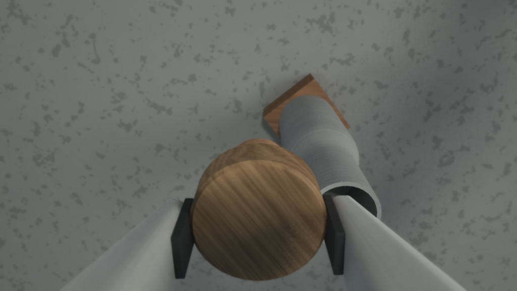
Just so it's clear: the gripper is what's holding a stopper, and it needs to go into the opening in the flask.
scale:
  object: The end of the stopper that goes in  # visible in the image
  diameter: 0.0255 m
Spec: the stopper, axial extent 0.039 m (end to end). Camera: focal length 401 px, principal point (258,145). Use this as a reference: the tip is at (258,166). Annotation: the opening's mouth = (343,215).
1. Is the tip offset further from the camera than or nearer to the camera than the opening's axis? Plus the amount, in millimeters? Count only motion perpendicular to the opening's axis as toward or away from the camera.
Nearer, 32.6 mm
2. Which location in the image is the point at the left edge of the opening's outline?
(311,222)
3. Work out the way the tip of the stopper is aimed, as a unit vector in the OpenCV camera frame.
[0.00, -0.34, 0.94]
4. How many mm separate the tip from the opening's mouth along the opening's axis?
10.4 mm
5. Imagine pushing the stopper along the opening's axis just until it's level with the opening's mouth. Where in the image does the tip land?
(258,155)
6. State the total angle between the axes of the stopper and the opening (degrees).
0°
